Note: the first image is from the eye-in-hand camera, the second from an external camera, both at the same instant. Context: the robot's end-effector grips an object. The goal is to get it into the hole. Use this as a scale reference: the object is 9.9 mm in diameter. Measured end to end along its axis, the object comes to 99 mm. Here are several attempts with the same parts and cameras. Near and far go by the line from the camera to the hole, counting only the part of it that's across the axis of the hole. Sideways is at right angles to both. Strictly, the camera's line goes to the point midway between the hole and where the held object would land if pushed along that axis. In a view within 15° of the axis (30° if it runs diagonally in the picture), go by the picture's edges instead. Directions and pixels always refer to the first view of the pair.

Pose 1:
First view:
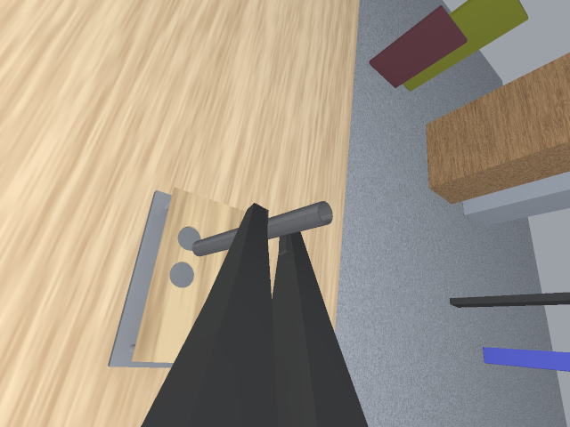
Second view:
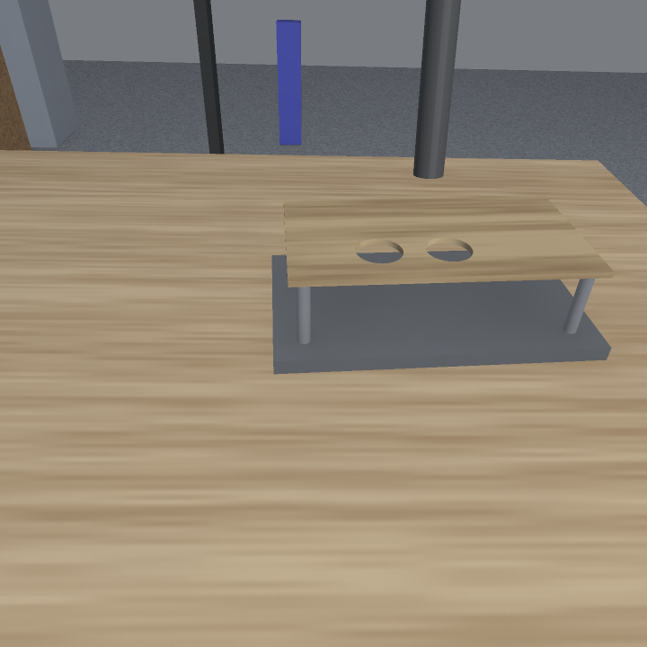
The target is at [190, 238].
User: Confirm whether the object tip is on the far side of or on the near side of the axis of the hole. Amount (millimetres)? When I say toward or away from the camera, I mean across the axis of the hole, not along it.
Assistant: near side, 11 mm
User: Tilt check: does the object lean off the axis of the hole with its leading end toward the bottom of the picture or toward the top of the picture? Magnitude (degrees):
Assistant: up, 5°

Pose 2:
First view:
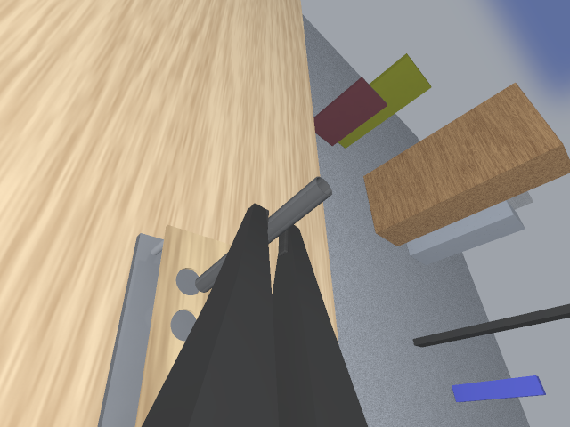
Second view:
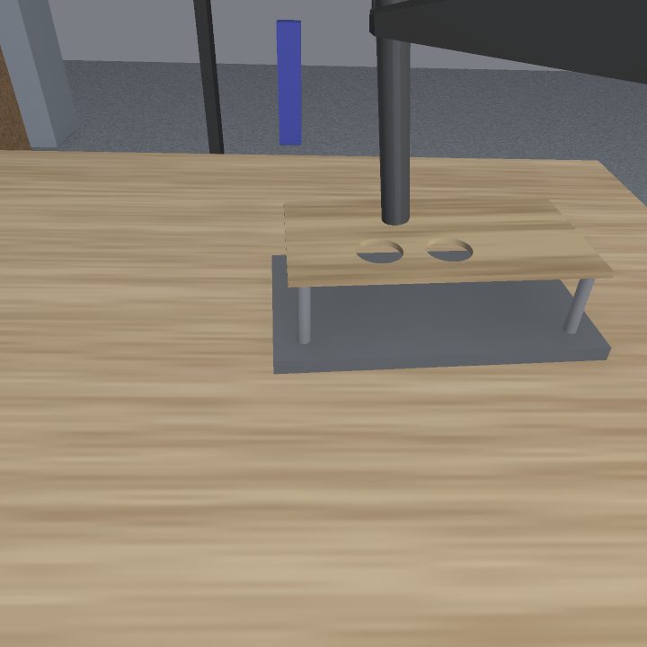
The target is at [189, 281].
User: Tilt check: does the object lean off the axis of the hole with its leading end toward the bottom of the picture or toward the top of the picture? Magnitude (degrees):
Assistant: down, 6°

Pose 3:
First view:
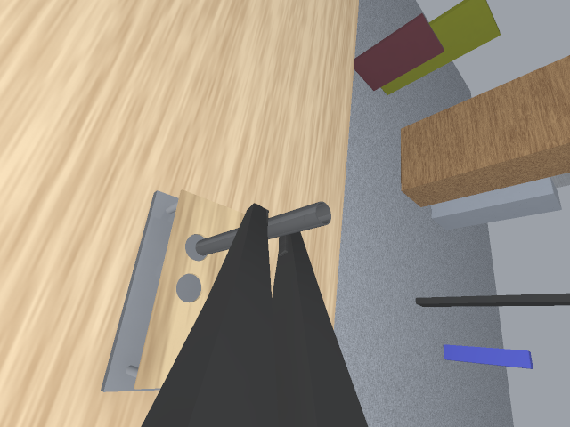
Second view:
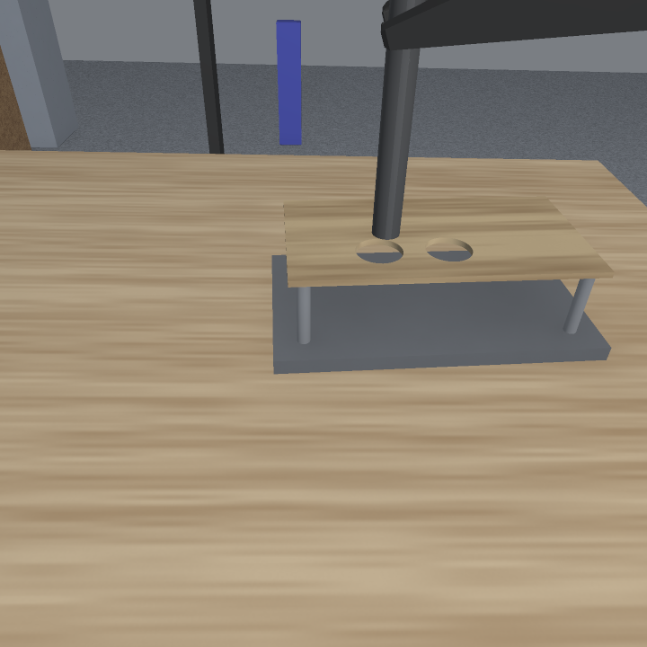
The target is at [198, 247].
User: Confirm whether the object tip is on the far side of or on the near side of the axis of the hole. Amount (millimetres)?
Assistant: near side, 1 mm
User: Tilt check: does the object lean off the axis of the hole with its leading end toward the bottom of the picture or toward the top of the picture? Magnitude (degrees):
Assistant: 0°
